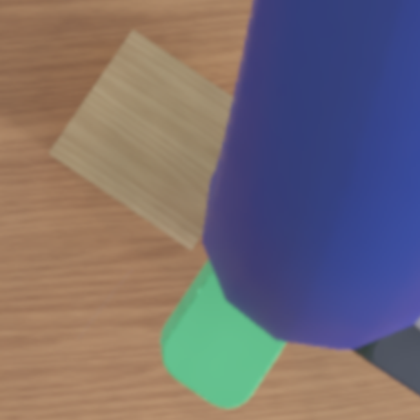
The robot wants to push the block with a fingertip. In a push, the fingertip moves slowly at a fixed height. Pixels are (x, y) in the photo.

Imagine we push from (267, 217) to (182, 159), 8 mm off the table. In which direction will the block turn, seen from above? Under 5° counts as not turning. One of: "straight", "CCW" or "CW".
straight
